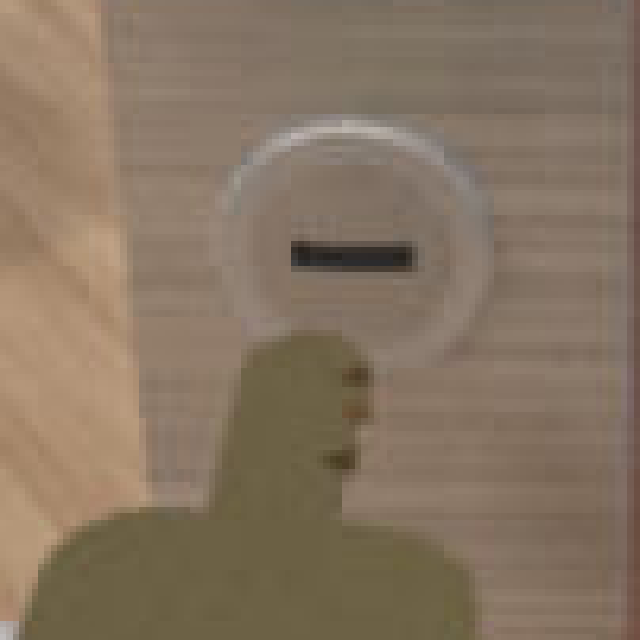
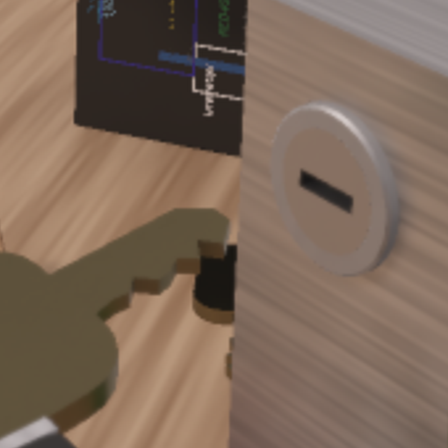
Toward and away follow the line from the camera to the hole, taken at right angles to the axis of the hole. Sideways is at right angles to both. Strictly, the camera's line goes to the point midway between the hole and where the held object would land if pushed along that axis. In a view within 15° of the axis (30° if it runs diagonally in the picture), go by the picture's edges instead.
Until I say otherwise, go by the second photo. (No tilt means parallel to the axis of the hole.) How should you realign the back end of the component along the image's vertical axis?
Tilt it up
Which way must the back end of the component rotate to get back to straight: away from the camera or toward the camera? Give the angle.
Toward the camera, 4°
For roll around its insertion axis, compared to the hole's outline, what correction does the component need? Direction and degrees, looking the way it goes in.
Counterclockwise 5°
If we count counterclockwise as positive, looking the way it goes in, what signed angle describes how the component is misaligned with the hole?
-5°
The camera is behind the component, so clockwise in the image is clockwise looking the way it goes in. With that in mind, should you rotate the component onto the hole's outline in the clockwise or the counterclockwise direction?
Rotate it in the counterclockwise direction.
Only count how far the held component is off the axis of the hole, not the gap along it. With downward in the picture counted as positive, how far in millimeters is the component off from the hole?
-1 mm
